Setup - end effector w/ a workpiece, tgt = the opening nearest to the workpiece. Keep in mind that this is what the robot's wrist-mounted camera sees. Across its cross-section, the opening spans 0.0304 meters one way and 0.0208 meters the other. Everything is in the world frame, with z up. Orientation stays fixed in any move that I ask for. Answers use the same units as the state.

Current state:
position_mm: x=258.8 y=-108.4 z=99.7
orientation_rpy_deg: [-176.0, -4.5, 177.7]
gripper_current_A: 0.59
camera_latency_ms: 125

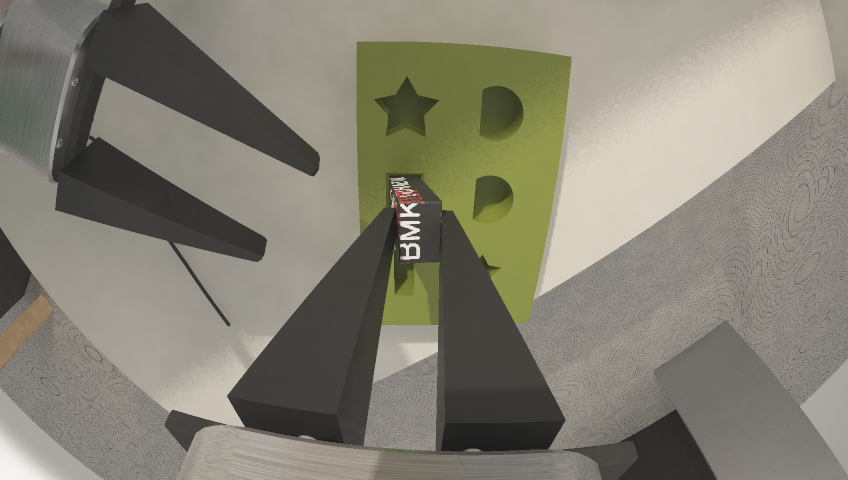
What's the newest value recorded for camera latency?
125 ms
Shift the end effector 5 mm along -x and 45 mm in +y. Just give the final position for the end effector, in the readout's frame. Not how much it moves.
x=253.8 y=-63.4 z=99.7
